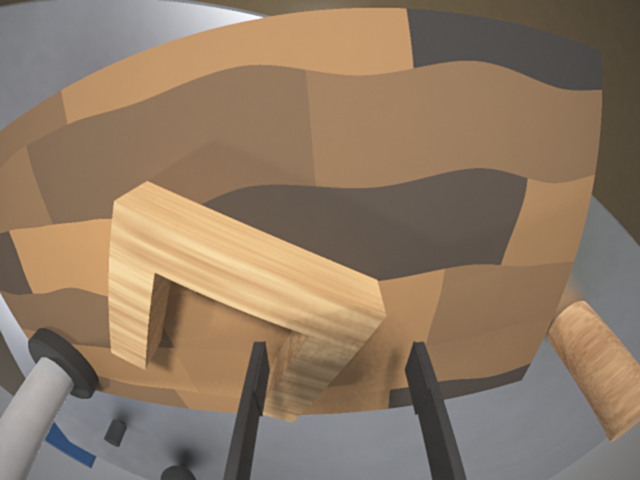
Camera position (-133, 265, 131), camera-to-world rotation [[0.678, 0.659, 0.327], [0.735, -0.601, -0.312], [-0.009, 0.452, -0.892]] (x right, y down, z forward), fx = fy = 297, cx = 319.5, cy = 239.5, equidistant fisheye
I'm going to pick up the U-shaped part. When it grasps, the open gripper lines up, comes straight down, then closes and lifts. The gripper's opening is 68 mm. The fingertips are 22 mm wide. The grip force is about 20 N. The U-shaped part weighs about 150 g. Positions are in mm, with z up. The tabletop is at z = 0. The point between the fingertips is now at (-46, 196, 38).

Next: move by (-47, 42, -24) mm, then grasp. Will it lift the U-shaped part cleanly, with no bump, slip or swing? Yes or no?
No

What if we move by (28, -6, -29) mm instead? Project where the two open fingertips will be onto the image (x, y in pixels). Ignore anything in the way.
(304, 347) and (414, 345)

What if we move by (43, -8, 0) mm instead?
(317, 398) and (433, 392)
